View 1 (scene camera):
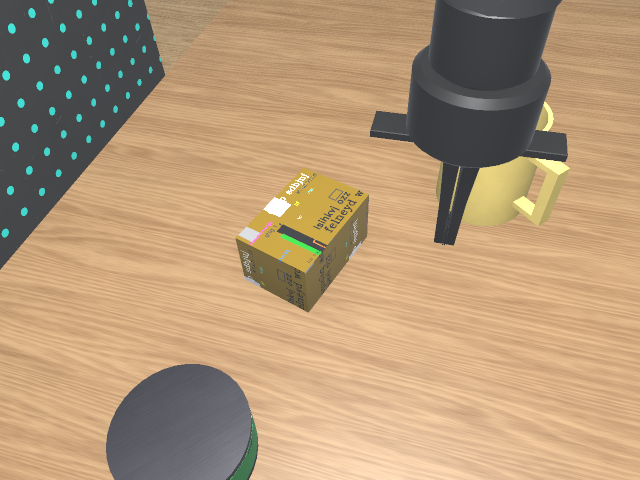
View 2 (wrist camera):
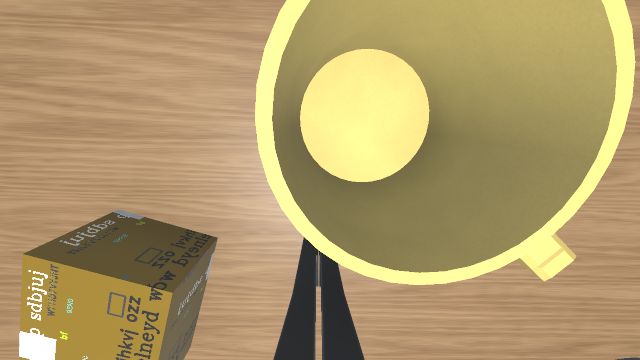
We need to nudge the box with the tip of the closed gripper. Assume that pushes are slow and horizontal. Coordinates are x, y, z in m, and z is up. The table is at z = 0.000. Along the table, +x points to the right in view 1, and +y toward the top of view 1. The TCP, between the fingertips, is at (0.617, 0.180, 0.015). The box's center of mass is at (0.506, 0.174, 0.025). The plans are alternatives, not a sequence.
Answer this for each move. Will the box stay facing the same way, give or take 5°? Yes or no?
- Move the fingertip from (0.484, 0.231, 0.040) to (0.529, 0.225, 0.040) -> No
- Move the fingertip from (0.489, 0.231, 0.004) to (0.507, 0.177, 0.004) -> No
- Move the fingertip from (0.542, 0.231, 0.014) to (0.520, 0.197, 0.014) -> Yes
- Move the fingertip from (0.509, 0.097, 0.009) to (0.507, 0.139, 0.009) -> Yes
